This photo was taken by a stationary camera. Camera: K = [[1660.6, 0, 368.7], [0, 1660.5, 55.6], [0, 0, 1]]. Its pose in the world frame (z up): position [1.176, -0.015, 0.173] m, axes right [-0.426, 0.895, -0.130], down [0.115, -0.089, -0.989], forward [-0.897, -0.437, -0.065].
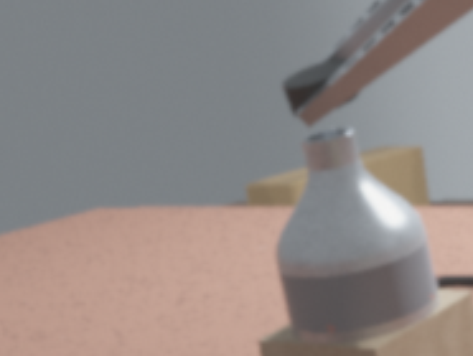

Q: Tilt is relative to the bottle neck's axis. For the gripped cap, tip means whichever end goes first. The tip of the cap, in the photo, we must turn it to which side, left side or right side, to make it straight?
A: left
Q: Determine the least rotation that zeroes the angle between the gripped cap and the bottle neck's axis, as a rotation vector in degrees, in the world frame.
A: [-4, -9, 0]
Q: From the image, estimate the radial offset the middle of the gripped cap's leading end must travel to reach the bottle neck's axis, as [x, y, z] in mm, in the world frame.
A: [4.9, 0.2, -0.5]
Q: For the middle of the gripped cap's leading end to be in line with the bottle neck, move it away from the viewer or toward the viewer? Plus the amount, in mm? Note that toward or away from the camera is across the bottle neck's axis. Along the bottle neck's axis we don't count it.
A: Can't tell exactly from this view: somewhere between 18.0 mm toward and 3.0 mm away. A closer look or another angle would help.
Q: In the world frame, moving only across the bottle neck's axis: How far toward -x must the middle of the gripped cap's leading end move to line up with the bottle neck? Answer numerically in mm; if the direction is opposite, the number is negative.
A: -4.9
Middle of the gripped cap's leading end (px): [326, 102]
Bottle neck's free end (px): [327, 134]
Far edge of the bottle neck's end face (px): [326, 129]
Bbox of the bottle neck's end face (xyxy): [301, 127, 353, 142]
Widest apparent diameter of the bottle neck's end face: 53 px
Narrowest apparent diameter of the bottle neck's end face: 10 px
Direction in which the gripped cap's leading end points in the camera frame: [0.33, 0.91, 0.24]
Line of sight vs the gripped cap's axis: 75°
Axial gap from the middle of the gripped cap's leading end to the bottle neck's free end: 10.7 mm
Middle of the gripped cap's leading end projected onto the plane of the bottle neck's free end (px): [332, 131]
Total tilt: 10°
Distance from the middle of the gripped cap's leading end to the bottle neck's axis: 4.9 mm
